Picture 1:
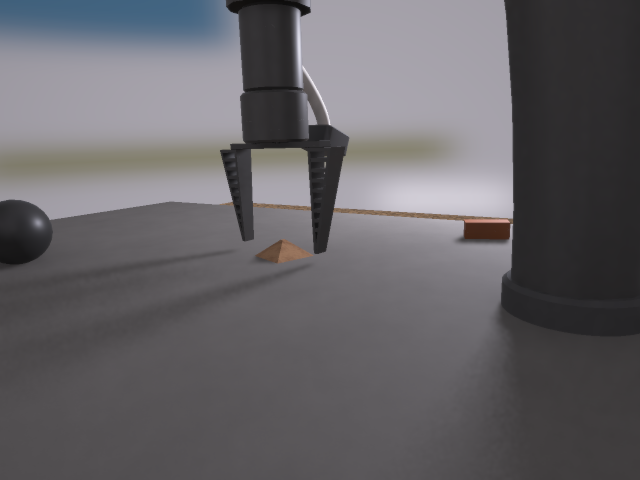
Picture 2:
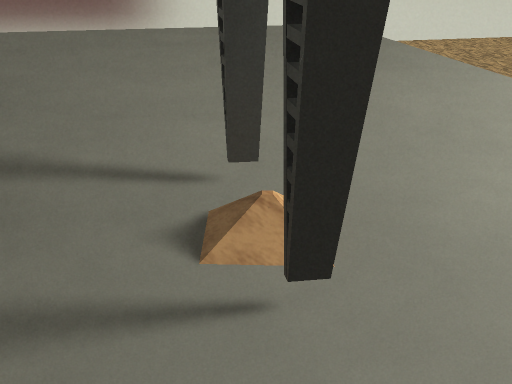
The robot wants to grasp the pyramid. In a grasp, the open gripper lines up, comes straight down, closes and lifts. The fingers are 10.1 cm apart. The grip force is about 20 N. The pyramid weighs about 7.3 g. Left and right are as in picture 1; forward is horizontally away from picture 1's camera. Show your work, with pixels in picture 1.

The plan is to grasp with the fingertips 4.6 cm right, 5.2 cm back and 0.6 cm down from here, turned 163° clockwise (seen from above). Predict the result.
Open fingertips: (279, 258) and (378, 266)
Their height above the table: 0.4 cm
Way in: a finger hits the pyramid at (279, 255).
Answer: A finger hits the pyramid on the way in.
